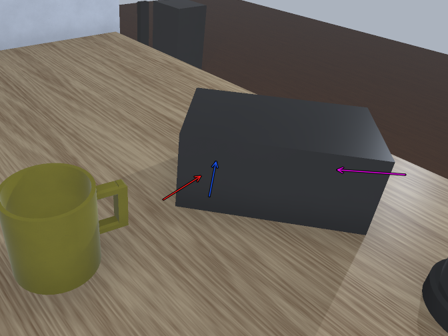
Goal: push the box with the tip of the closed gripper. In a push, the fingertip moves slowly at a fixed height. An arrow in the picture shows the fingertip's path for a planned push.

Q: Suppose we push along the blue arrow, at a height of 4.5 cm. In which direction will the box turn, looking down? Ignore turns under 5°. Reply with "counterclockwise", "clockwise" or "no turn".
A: clockwise

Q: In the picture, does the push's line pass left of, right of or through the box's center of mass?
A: Left of it

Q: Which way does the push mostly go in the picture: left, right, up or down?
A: up
